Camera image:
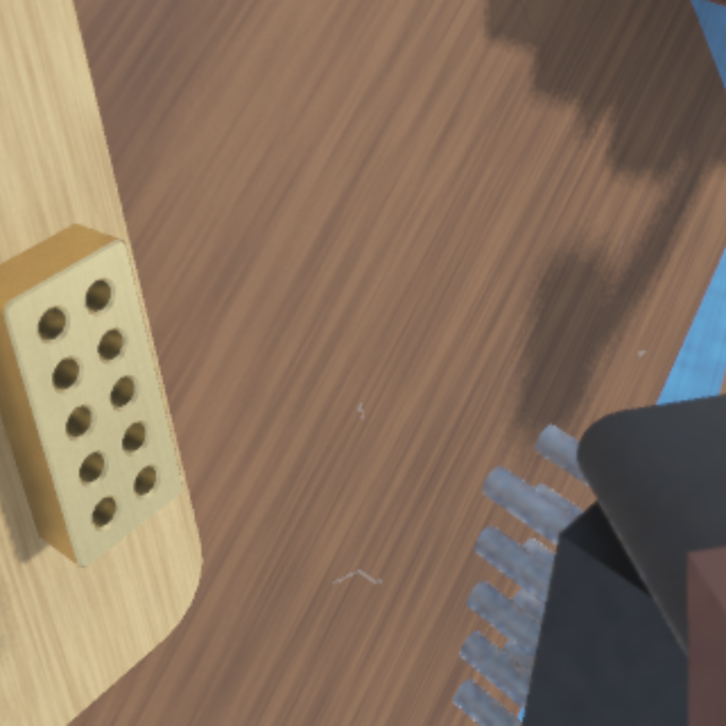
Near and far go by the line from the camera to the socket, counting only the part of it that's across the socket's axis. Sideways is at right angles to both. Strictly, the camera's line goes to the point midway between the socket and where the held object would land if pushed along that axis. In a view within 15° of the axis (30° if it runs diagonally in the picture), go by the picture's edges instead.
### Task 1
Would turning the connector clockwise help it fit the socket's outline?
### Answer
No.
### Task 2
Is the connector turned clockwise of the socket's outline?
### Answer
Yes.
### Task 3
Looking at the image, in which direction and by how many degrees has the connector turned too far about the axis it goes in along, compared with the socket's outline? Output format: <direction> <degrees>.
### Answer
clockwise 2
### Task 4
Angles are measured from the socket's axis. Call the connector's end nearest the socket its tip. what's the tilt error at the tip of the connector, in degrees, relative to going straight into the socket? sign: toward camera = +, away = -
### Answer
+6°
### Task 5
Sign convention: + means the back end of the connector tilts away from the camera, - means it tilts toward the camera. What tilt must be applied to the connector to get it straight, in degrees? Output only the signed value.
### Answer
-6
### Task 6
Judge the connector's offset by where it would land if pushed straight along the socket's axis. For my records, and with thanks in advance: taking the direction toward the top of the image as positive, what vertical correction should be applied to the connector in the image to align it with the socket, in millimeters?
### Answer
-5 mm
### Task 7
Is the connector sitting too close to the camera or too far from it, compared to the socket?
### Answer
Too far
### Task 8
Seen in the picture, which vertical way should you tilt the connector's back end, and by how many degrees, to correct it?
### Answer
Up, 10°
